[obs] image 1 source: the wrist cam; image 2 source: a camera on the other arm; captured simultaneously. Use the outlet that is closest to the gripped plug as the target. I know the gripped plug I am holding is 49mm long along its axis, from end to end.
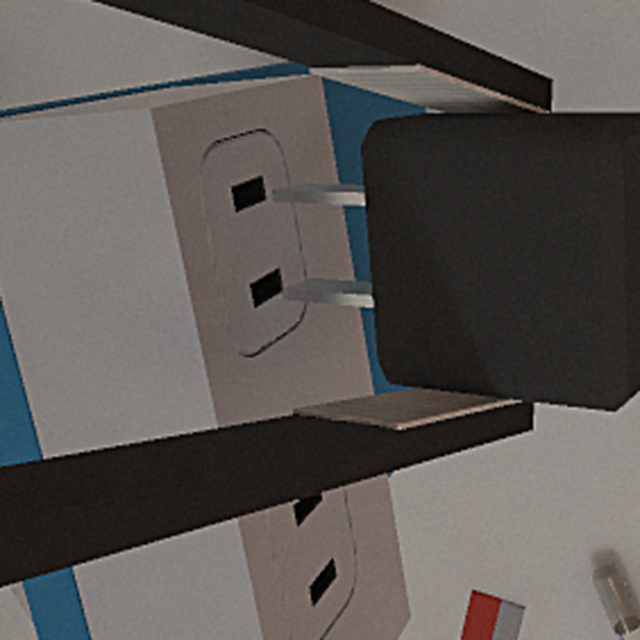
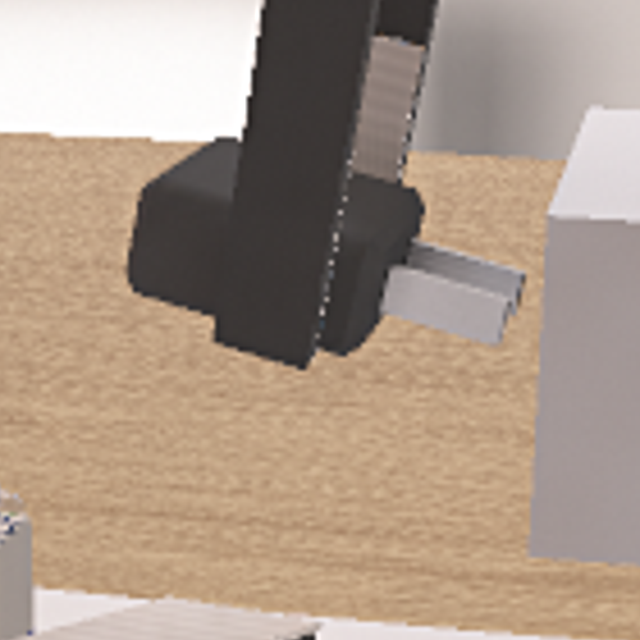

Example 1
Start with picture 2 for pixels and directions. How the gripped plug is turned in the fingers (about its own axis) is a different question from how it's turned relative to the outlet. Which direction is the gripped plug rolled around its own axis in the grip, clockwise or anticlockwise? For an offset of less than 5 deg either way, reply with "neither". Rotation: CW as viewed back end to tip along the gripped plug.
anticlockwise

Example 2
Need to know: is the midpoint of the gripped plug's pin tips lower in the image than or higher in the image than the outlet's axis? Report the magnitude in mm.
higher, 0.4 mm

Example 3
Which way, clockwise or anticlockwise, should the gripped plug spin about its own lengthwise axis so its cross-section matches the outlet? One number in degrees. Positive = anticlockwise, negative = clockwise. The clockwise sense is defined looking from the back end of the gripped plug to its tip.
4

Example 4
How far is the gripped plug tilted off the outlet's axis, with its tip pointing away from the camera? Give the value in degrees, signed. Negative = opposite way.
0

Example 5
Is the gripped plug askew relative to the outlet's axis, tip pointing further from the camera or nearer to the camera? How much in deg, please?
0 deg
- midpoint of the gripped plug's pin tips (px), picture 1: [292, 240]
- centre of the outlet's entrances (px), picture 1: [258, 241]
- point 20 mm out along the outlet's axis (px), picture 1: [401, 233]
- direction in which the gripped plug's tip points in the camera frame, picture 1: [-0.91, -0.07, 0.41]
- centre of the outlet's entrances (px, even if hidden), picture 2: [551, 314]
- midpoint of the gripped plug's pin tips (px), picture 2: [513, 308]
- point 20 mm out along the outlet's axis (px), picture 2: [400, 304]
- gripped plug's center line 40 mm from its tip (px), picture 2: [228, 224]
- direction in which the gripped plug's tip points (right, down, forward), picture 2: [0.95, 0.28, -0.14]
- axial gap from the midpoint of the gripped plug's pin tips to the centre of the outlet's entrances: 5.0 mm
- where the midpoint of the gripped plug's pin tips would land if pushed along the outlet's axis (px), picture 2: [551, 311]
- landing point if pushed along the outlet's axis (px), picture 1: [257, 242]
